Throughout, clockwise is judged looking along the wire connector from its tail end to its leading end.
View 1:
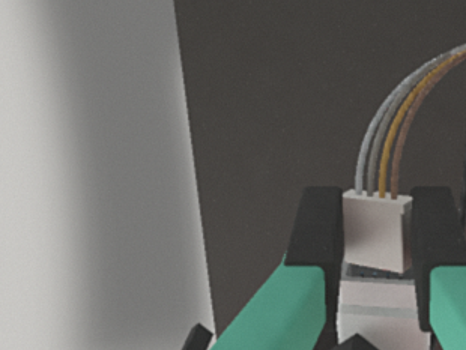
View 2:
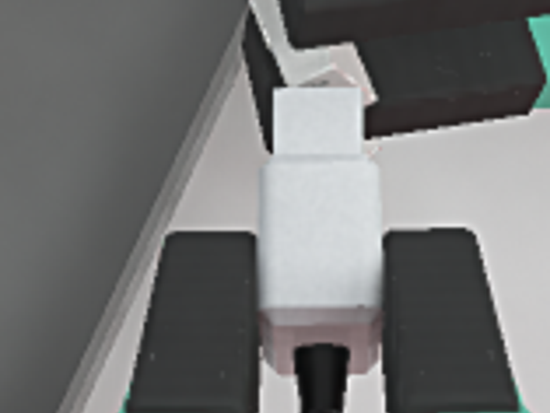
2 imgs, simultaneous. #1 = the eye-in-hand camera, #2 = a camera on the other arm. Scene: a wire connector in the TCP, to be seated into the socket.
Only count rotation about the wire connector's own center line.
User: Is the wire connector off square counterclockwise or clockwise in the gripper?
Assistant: Clockwise
